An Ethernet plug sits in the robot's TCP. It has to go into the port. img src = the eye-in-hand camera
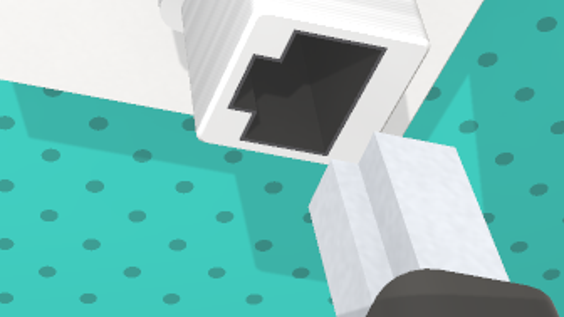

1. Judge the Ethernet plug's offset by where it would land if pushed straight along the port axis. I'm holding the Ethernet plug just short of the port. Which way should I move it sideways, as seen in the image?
Left.
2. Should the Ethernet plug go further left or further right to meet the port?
left
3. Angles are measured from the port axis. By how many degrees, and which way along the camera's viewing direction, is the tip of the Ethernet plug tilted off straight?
5° away from the camera
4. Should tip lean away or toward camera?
toward
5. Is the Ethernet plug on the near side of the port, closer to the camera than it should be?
No
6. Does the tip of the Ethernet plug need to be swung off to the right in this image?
Yes.
